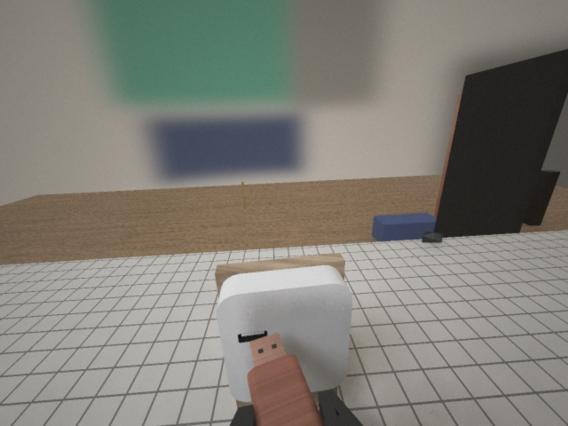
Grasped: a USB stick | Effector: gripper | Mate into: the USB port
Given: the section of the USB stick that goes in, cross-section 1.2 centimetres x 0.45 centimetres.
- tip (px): [264, 340]
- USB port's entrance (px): [252, 336]
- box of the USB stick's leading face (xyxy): [249, 331, 279, 349]
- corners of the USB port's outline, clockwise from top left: [237, 334], [267, 330], [267, 339], [238, 343]
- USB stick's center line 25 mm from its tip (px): [284, 407]
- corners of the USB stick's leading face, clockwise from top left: [249, 341], [278, 331], [279, 339], [250, 349]
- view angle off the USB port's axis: 47.8°
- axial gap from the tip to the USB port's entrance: 5.1 mm
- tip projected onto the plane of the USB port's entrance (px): [263, 330]
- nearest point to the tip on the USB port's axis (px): [252, 347]

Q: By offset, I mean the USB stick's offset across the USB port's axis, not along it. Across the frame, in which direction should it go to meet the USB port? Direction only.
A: left

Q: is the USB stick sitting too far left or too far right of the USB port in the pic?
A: too far right

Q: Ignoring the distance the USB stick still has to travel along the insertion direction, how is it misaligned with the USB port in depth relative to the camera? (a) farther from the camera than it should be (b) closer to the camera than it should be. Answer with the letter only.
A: b

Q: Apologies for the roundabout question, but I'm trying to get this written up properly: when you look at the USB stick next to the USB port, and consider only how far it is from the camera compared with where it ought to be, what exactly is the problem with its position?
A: It's too close to the camera

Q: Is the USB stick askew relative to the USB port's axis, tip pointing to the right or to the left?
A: left

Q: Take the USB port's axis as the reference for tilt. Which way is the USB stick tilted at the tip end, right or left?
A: Left

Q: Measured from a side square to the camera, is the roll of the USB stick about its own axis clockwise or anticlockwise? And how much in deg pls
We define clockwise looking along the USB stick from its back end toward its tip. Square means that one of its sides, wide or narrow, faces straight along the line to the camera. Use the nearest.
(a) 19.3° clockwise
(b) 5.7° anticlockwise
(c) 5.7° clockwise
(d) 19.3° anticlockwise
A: c

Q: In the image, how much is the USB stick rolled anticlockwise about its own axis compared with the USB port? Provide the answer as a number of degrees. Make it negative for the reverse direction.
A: 2.3

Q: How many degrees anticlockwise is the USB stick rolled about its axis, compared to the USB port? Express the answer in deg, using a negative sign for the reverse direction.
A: 2.3
